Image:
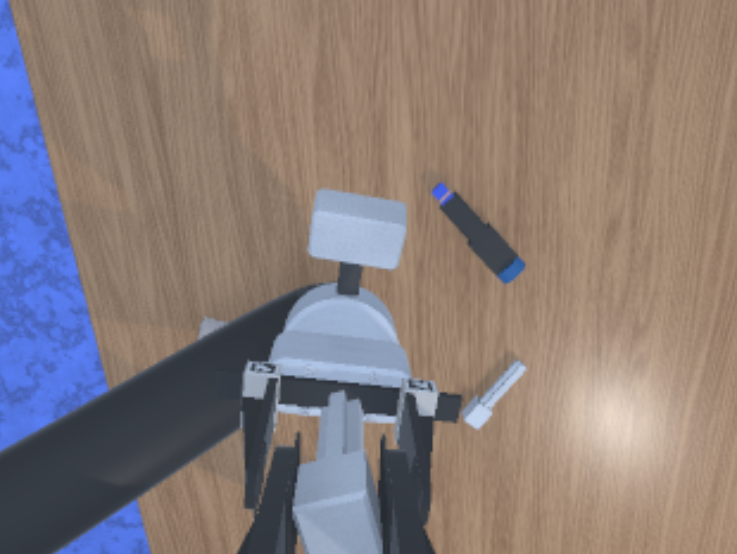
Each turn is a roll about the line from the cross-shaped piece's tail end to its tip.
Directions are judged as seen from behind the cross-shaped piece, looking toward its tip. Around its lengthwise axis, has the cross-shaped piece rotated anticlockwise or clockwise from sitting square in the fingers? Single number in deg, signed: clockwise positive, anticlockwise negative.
-16.4

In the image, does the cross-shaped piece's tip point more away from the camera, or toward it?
Away

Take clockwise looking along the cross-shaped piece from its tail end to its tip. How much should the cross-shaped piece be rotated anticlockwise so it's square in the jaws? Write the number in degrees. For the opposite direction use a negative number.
-16.4
